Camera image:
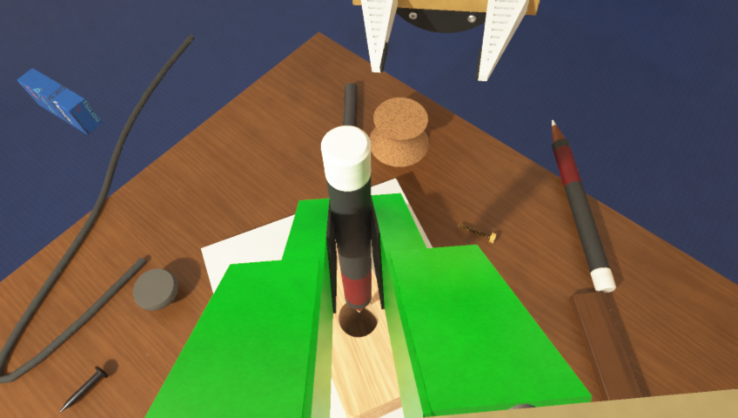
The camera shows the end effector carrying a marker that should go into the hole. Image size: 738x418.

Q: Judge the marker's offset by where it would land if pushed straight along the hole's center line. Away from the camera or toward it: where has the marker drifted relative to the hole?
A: Away from it
